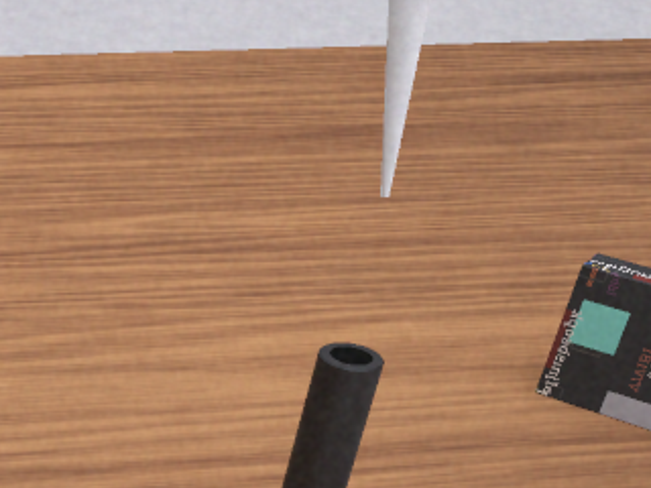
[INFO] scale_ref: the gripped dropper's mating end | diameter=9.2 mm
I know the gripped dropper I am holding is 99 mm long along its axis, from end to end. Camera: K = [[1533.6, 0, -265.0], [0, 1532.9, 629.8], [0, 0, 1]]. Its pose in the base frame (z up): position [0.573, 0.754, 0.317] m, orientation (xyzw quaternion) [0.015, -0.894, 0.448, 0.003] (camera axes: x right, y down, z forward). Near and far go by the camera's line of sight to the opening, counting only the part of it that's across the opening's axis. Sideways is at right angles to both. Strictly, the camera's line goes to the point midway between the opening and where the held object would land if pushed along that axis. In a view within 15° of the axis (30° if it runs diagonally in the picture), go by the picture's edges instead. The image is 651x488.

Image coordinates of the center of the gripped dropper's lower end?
[384, 196]

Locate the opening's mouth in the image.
[351, 355]

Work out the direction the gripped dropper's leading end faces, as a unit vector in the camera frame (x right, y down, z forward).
[0.07, 0.88, 0.46]

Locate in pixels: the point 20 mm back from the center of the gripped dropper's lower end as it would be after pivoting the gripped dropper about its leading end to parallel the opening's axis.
[409, 108]

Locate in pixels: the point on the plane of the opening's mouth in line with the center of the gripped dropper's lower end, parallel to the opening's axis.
[339, 357]

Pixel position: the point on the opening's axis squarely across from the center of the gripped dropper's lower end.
[397, 194]

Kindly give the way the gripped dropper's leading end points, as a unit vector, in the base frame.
[-0.09, 0.16, -0.98]

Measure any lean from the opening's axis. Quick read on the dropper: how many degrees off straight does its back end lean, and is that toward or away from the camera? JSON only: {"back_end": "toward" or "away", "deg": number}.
{"back_end": "away", "deg": 6}

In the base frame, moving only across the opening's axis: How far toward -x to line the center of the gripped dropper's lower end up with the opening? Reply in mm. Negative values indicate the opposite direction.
3.4

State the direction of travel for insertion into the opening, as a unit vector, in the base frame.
[0.00, 0.00, -1.00]

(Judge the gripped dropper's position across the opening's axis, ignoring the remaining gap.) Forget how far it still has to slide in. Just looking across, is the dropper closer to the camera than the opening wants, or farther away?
closer

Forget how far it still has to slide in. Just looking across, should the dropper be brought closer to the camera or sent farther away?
farther away

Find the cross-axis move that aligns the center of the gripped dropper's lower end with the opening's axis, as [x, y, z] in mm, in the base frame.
[-3.4, -1.3, 0.0]

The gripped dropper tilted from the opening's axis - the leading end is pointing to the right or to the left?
right

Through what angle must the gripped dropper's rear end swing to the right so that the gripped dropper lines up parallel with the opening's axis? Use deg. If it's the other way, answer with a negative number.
8
